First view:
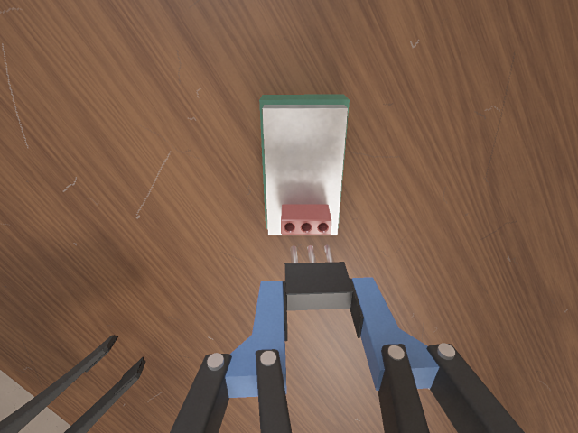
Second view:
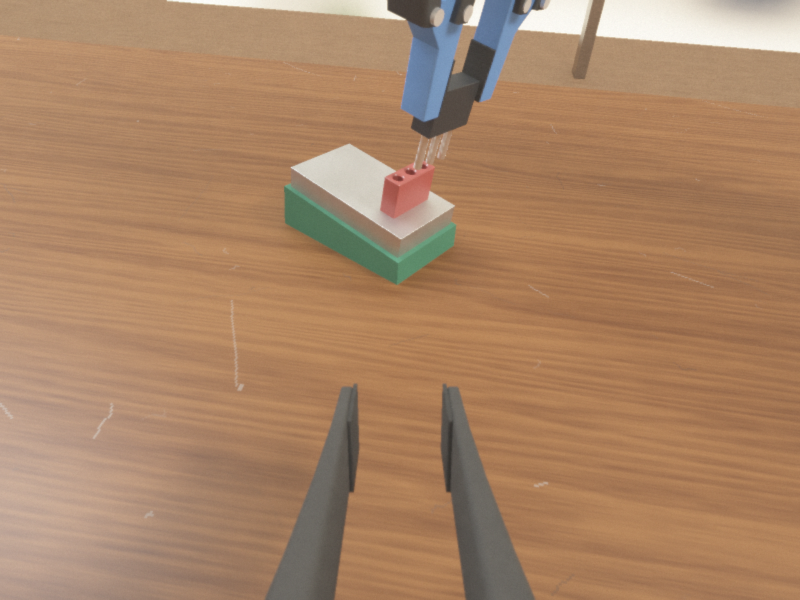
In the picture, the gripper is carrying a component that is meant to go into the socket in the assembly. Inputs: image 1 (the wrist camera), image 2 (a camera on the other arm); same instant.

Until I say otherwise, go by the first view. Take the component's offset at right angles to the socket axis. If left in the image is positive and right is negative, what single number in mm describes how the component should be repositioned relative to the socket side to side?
+1 mm
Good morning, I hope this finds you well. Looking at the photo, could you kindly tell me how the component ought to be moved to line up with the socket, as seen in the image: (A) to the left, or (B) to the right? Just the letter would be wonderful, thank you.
A
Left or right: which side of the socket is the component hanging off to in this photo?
right
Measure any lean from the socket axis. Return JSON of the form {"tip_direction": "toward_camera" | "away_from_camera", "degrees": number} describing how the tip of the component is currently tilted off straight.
{"tip_direction": "toward_camera", "degrees": 2}
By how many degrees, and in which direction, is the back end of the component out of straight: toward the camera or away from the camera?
2°, away from the camera
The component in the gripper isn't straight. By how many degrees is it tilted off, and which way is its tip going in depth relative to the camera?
2°, tip toward the camera
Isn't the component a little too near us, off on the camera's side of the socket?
No
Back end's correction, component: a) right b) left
b
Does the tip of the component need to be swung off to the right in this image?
Yes.
